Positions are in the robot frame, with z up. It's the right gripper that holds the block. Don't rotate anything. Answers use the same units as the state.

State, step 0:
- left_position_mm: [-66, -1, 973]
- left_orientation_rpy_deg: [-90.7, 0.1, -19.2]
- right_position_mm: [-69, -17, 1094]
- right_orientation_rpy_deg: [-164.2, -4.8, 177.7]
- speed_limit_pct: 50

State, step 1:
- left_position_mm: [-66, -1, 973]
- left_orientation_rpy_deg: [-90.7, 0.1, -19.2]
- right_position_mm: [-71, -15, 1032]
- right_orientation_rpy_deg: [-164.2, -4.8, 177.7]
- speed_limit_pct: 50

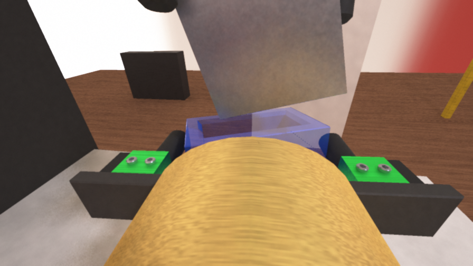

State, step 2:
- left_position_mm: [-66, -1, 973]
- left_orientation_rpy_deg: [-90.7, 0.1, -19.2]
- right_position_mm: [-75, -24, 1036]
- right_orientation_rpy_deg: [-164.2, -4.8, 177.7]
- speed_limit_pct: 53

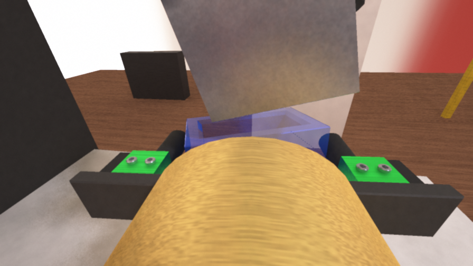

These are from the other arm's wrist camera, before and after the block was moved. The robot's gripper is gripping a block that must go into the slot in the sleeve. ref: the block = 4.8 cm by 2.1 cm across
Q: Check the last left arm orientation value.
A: [-90.7, 0.1, -19.2]
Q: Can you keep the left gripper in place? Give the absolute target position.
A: [-66, -1, 973]
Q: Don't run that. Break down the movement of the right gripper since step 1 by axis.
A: [-4, -9, 4]
